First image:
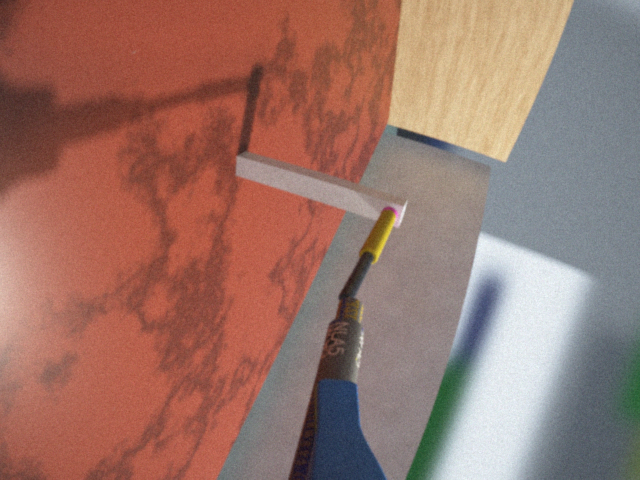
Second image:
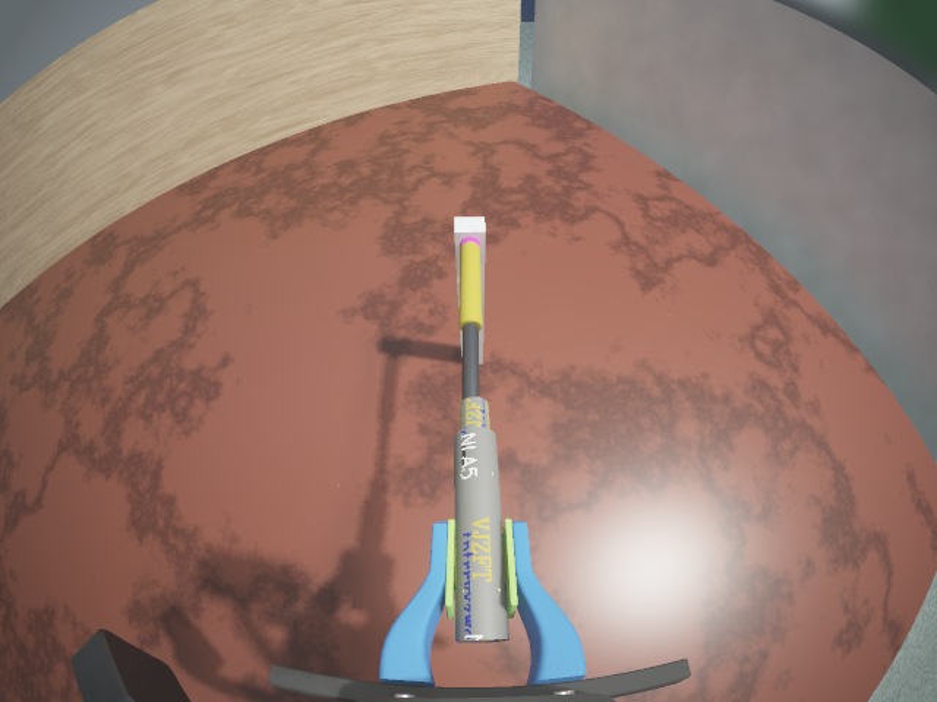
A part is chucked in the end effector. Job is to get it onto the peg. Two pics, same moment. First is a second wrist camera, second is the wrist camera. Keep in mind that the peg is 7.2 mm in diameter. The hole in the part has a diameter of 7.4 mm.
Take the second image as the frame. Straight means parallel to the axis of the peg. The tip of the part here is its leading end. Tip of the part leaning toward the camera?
No
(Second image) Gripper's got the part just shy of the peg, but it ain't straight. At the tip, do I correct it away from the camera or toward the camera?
Toward
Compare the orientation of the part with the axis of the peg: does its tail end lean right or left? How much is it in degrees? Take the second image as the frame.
Right, 1.4 deg
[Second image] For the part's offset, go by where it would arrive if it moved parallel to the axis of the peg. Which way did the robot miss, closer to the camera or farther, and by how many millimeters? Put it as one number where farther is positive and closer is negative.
-3.4 mm
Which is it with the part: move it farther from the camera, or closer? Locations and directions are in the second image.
Move it farther from the camera, 3.4 mm.
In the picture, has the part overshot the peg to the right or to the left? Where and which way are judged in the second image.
It has overshot to the right.
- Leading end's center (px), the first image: (350, 305)
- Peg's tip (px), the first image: (345, 299)
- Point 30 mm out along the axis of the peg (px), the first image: (321, 344)
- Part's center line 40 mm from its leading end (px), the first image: (336, 376)
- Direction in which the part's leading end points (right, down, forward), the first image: [0.19, -0.54, 0.82]
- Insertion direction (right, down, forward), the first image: [0.37, -0.47, 0.80]
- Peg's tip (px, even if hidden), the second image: (470, 406)
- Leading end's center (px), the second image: (473, 405)
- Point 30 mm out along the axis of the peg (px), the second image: (470, 478)
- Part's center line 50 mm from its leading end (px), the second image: (478, 527)
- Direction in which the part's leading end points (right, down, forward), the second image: [-0.02, -0.71, 0.71]
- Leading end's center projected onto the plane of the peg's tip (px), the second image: (473, 402)
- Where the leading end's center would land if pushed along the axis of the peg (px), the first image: (351, 304)
